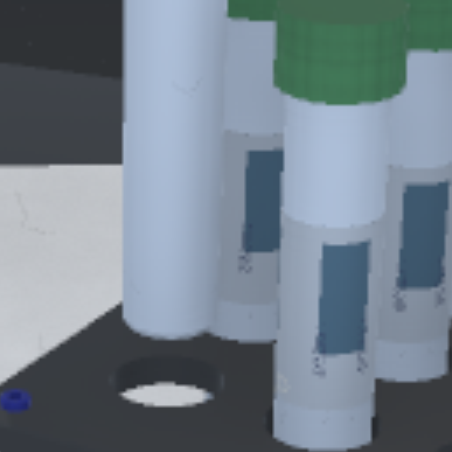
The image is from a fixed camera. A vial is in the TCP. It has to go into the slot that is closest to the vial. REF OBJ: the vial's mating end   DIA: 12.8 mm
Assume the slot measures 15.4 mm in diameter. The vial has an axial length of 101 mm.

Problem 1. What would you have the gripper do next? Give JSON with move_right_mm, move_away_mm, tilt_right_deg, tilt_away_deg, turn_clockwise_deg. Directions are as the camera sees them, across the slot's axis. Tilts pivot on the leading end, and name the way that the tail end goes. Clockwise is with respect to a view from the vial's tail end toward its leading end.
{"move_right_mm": -0.2, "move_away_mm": -0.1, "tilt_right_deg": 0, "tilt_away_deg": 0, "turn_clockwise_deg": 0}
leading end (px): [169, 320]
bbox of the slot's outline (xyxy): [110, 355, 224, 406]
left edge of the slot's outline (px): [110, 379]
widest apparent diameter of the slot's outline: 114 px
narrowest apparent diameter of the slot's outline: 51 px
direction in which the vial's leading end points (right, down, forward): [0.00, 0.89, 0.45]

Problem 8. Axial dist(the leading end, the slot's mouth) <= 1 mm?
no
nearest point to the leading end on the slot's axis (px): [168, 320]
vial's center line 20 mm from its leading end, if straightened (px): [172, 179]
